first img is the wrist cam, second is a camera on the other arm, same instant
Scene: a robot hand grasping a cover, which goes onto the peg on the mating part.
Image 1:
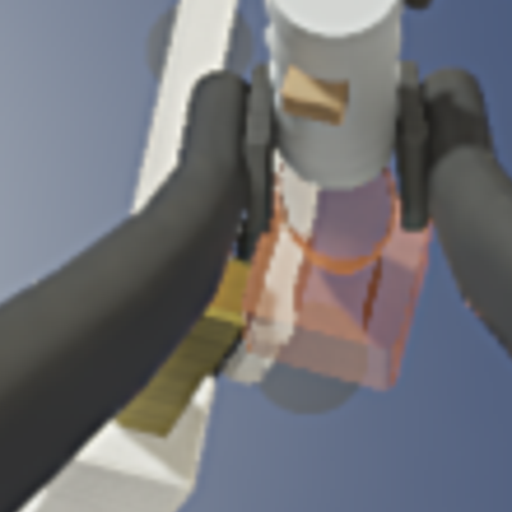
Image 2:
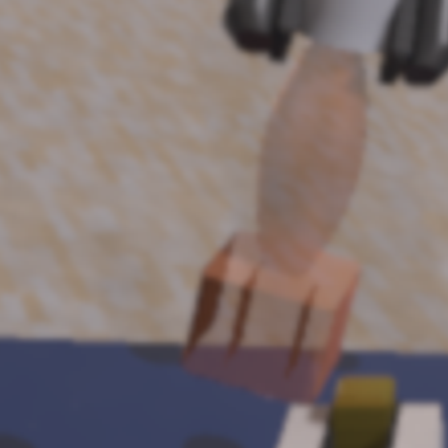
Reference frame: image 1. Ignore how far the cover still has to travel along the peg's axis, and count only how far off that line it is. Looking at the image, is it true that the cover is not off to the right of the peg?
No
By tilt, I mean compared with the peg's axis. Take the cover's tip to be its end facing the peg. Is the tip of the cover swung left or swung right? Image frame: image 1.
It's swung right.
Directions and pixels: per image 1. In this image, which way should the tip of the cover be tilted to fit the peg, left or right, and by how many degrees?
Left, 15 degrees
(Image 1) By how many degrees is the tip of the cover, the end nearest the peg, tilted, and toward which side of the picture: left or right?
15° to the right
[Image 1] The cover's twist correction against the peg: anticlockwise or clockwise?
The twist correction is anticlockwise.
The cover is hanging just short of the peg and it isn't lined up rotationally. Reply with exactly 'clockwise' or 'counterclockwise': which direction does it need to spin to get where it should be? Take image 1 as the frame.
counterclockwise
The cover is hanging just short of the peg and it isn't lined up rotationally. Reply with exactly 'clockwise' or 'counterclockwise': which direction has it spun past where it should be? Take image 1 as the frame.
clockwise
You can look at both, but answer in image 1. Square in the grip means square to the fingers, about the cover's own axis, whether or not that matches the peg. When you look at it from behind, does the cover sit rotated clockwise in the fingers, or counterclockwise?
clockwise
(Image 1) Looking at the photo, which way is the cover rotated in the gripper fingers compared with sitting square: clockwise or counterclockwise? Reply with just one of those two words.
clockwise
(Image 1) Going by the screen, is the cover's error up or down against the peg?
The error is down on the screen.
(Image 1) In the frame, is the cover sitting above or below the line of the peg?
Below
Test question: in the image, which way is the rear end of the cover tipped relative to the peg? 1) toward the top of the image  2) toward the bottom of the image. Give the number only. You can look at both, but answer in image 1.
1
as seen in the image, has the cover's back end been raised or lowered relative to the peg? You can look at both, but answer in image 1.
it's been raised.
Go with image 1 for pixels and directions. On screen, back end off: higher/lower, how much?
Higher, 2°
